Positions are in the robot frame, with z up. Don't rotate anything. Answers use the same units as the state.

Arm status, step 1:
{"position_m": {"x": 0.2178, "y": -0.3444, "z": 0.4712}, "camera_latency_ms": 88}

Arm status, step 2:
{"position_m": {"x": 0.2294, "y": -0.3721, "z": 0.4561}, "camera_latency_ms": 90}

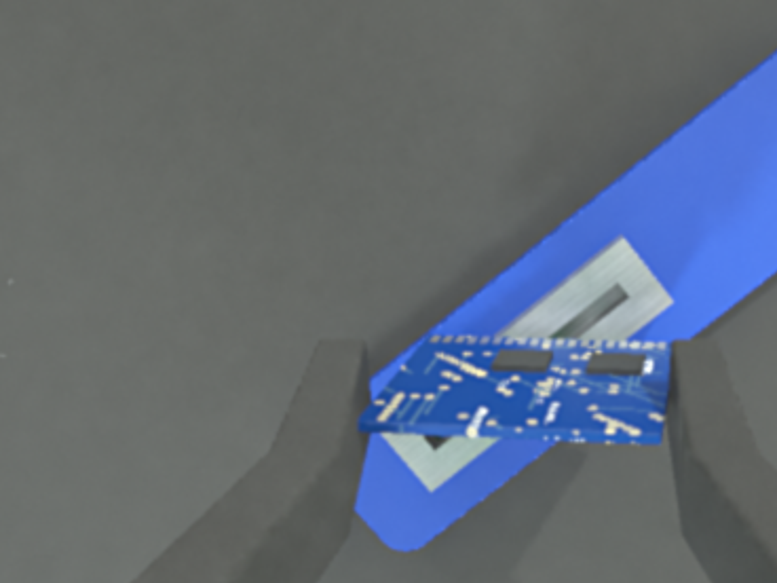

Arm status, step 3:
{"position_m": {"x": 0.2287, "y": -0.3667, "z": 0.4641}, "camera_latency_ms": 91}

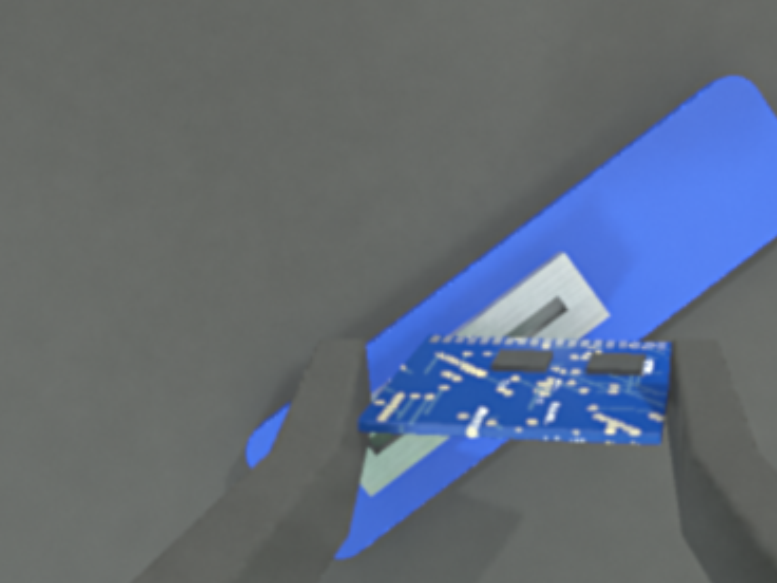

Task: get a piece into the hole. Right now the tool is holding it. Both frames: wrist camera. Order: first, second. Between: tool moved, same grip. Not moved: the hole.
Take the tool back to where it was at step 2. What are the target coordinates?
{"x": 0.2294, "y": -0.3721, "z": 0.4561}

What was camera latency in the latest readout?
91 ms

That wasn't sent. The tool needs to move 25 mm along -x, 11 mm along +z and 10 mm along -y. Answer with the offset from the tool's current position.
{"x": -0.0250, "y": -0.0100, "z": 0.0110}
